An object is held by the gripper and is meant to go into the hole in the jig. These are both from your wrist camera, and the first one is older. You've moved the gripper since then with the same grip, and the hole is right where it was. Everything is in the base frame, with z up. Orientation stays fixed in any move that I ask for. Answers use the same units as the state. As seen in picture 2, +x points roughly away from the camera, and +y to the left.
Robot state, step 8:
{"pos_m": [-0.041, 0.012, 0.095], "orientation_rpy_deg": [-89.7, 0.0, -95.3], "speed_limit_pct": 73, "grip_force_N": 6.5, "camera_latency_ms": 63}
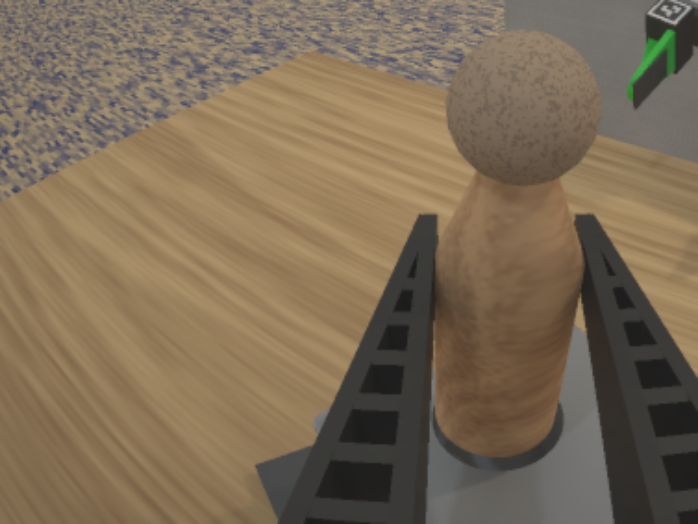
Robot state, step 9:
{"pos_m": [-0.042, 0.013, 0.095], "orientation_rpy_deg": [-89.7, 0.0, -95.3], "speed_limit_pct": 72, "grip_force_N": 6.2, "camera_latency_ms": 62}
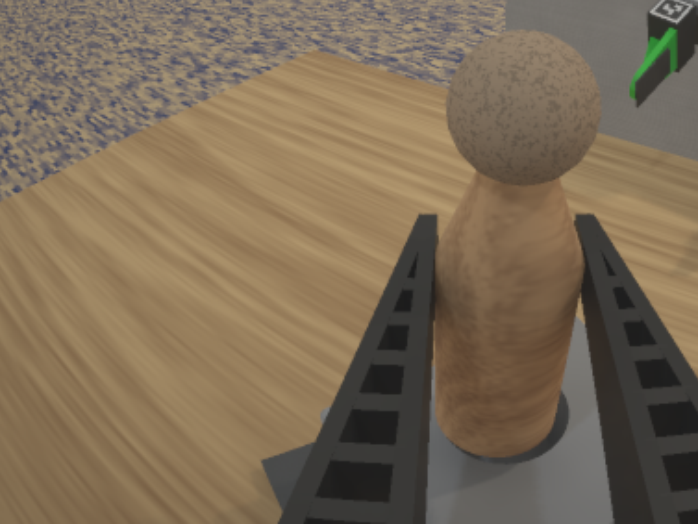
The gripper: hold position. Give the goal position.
[-0.042, 0.013, 0.095]

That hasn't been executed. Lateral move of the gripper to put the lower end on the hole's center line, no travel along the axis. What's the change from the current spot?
[0.004, -0.003, 0.000]
